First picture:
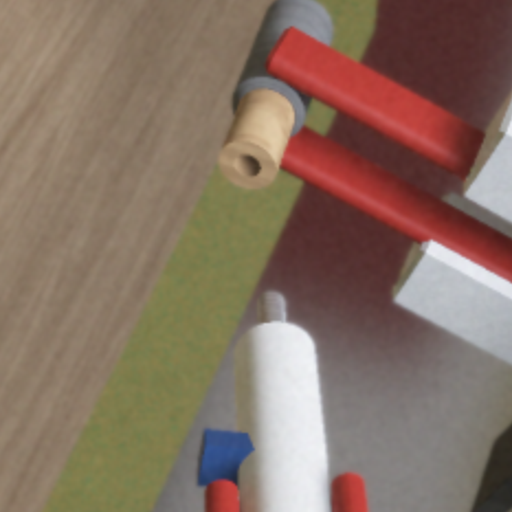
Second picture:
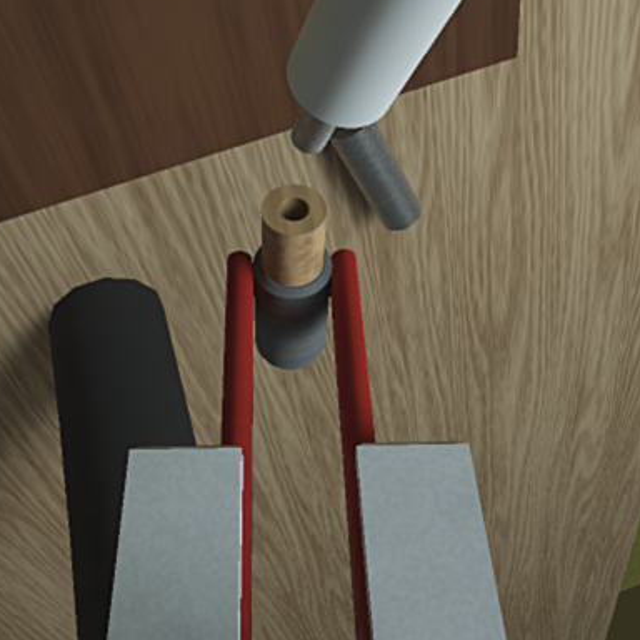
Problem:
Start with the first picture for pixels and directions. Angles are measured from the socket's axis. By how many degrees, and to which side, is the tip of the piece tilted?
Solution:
13° to the left
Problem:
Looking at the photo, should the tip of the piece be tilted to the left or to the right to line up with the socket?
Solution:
To the right.
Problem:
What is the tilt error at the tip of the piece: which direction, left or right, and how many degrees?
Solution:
Left, 13°
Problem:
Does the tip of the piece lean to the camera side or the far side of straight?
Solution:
It leans to the far side, by 14°.
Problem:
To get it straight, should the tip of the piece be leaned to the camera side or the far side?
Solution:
Lean it 14° to the camera side.
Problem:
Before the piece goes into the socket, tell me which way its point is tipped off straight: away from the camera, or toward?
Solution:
Away
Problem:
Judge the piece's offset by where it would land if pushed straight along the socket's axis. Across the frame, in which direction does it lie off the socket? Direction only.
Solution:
right
